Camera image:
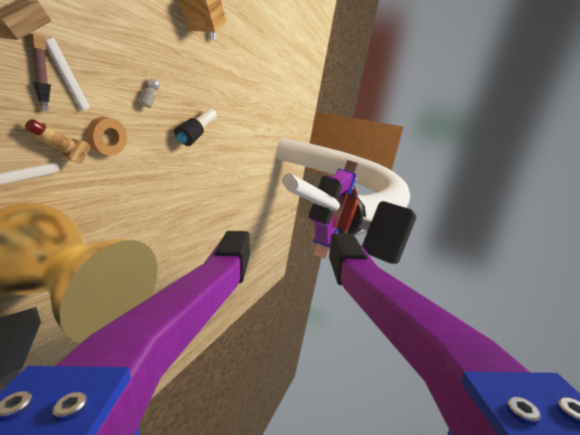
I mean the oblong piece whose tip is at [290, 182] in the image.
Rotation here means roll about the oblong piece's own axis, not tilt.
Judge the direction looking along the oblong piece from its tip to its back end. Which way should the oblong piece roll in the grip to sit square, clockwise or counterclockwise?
counterclockwise
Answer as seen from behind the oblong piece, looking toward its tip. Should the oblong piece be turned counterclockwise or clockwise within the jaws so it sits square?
clockwise
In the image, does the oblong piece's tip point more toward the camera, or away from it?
toward
